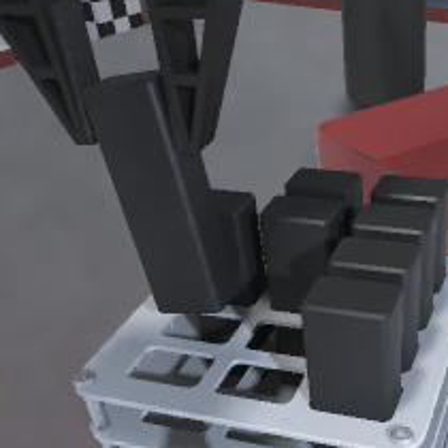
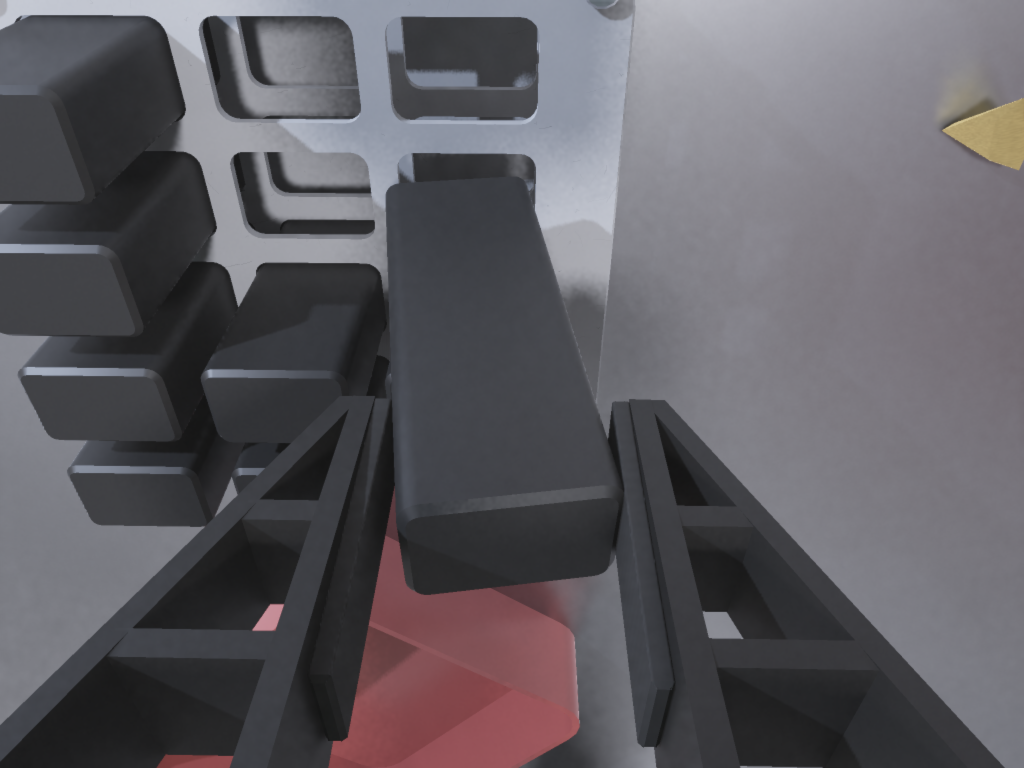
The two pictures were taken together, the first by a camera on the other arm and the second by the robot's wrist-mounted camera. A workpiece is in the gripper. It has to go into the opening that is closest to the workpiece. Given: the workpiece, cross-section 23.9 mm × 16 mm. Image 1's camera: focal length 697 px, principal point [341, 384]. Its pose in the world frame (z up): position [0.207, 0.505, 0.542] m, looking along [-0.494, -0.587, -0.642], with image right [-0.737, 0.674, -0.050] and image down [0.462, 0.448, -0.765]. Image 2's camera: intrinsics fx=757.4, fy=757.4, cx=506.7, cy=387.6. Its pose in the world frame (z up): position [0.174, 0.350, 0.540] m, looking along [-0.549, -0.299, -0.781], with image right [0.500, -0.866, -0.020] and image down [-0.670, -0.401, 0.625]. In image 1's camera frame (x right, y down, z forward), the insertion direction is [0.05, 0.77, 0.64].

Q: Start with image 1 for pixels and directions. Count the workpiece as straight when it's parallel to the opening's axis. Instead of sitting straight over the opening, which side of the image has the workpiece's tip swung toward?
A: Right
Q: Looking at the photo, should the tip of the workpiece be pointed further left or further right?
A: It should be pointed further left.
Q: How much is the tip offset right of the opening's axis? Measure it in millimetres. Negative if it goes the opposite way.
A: 0.7
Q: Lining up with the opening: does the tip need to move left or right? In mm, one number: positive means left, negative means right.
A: 0.7
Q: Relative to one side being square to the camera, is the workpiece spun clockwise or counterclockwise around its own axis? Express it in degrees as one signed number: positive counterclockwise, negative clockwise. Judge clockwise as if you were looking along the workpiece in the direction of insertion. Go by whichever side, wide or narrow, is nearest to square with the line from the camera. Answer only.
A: -35
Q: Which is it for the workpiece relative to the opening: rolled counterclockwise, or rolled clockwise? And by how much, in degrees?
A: 0 degrees
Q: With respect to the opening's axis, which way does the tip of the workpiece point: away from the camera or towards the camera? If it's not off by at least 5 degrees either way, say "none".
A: towards
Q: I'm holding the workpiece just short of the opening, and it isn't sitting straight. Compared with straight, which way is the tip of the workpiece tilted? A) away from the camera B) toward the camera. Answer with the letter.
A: B
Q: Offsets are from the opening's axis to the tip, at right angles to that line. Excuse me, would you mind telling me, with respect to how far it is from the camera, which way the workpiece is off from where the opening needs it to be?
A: Too near the camera
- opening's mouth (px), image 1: [202, 325]
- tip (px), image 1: [199, 302]
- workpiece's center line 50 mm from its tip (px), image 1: [150, 147]
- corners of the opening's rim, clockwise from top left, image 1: [181, 306], [246, 316], [225, 345], [157, 334]
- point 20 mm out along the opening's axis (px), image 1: [191, 273]
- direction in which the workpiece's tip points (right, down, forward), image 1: [0.17, 0.82, 0.54]
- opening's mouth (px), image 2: [467, 198]
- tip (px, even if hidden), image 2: [458, 219]
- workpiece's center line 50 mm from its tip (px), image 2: [492, 424]
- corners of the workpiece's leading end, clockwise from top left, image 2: [389, 186], [521, 178], [520, 250], [397, 258]
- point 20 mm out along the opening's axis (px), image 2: [460, 251]
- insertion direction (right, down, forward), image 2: [0.02, -0.62, 0.78]
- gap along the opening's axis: 9.5 mm
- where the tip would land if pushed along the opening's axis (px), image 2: [461, 196]
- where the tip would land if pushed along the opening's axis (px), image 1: [204, 326]
